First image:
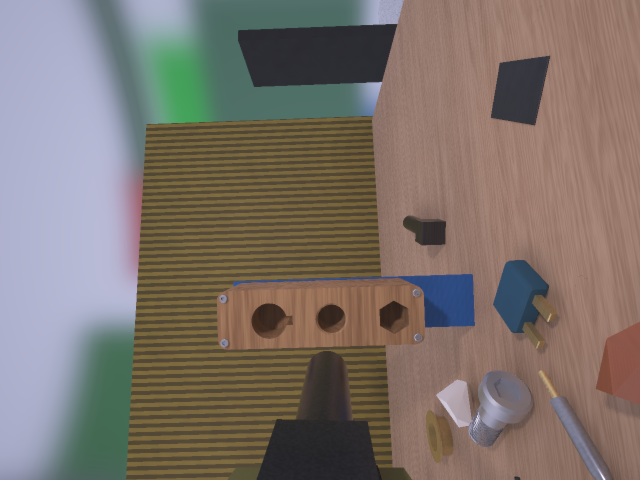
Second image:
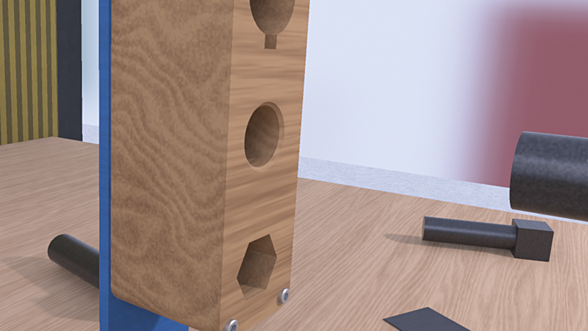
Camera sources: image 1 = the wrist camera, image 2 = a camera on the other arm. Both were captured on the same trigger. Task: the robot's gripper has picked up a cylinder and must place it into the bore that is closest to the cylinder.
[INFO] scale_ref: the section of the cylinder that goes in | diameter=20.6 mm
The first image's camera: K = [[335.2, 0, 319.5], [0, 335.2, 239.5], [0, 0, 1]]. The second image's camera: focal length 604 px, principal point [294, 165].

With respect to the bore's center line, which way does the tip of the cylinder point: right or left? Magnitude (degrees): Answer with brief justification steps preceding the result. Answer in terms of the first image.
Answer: Tip at [327, 371]
50 mm back along its center line: [324, 423]
If it were straight, that would be at [328, 425]
The difference has a component of 4.2 px left
At about 2.82 px/mm, that's 4.2 / 2.82 = 1.5 mm
Its rear end leans asin(1.5 / 50) = 2° that way, so its tip points right
=> 2 degrees right
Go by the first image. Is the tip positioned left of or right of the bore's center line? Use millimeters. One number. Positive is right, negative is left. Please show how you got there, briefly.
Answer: Tip at [327, 371], bore at [331, 319]
Gap along the axis ≈ 84.5 mm
Pushed straight in, it lands at [326, 328]
Its miss has a component of 5.6 px left
Scale that way ≈ 1.32 px/mm
Offset = 5.6 / 1.32 = 4.2 mm
=> -4.2
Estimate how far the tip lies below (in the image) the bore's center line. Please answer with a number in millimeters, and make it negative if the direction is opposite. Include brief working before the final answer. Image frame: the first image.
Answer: Tip at [327, 371], bore at [331, 319]
Gap along the axis ≈ 84.5 mm
Pushed straight in, it lands at [326, 328]
Its miss has a component of 9.4 px down in the image
Scale that way ≈ 1.33 px/mm
Offset = 9.4 / 1.33 = 7.1 mm
=> 7.1
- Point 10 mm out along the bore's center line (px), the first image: [331, 322]
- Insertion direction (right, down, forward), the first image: [0.01, 0.01, 1.00]
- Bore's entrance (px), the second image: [265, 137]
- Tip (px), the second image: [518, 170]
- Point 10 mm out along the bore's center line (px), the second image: [290, 141]
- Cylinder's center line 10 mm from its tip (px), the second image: [560, 176]
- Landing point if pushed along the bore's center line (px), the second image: [254, 126]
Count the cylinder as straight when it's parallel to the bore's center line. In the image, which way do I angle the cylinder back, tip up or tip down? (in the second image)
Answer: Tip up
